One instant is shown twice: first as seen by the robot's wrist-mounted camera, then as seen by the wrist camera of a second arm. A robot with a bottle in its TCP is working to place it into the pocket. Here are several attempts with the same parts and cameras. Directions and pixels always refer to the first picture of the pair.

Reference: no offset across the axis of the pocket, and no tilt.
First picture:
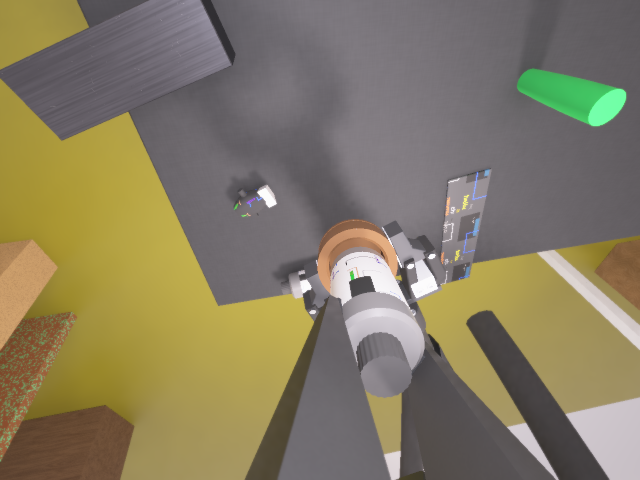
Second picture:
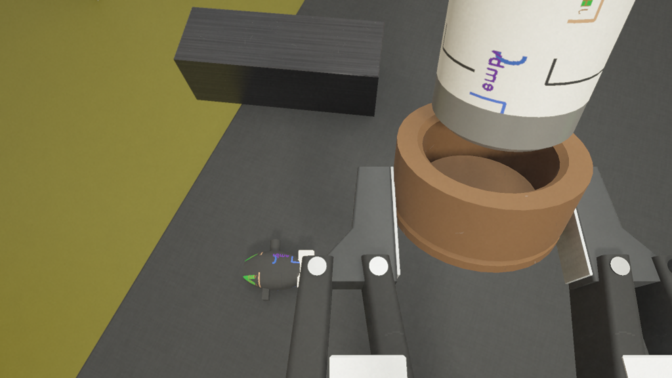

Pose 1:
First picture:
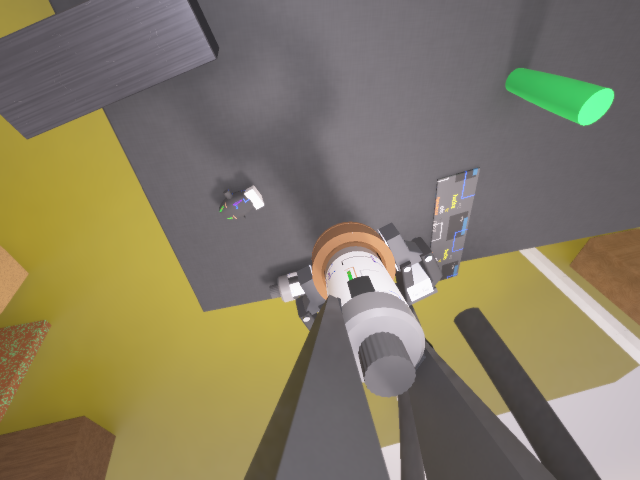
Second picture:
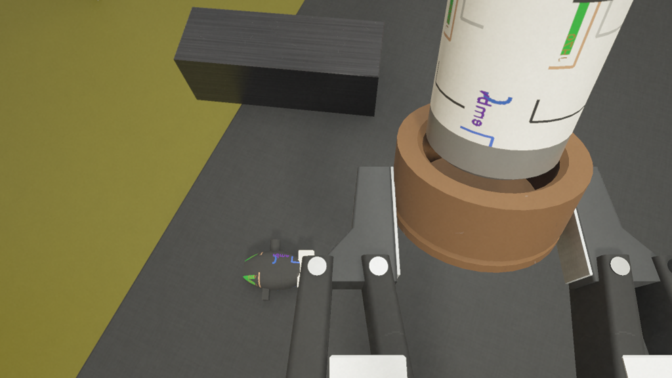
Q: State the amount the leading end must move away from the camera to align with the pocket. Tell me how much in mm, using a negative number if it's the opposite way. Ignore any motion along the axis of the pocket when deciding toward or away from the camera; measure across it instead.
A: 0.1

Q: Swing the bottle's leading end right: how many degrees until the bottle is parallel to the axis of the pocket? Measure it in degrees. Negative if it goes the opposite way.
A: 0.0
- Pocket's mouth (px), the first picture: (354, 272)

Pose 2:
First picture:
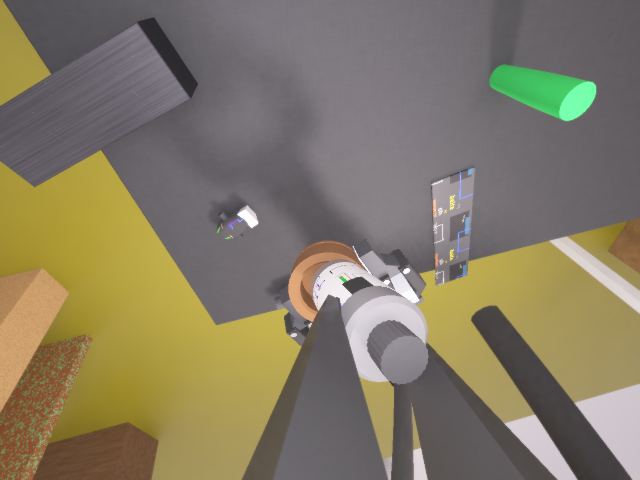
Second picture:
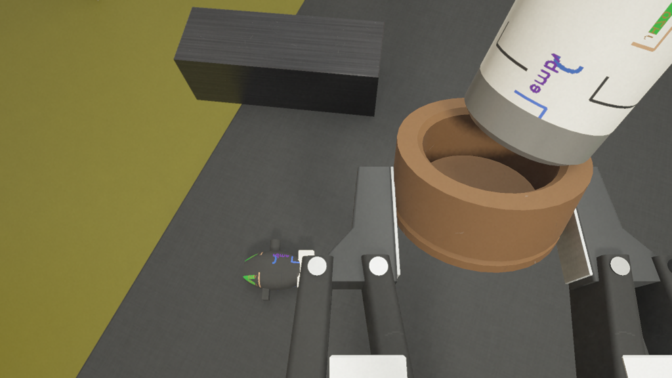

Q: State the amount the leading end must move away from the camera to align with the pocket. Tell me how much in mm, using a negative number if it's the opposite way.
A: 4.3

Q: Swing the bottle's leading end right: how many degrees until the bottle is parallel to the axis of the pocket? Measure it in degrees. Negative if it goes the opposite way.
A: 13.4
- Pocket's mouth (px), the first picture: (328, 290)

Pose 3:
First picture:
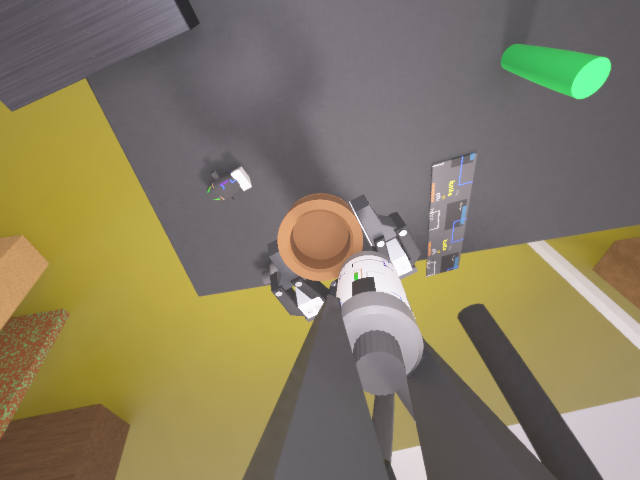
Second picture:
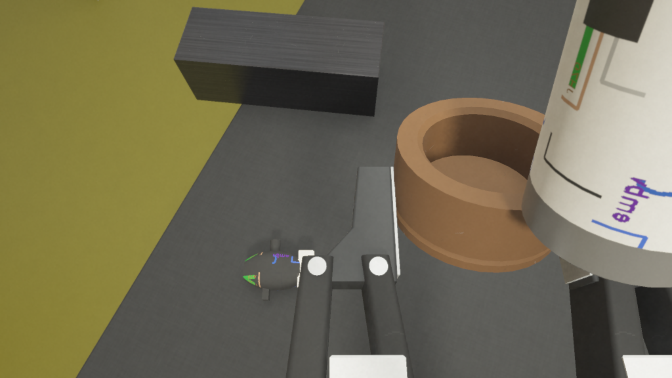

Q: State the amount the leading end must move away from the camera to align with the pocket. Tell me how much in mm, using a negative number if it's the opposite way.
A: -24.6

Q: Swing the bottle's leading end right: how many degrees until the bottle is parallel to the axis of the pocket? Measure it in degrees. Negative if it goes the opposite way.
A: -4.6
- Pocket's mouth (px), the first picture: (320, 242)
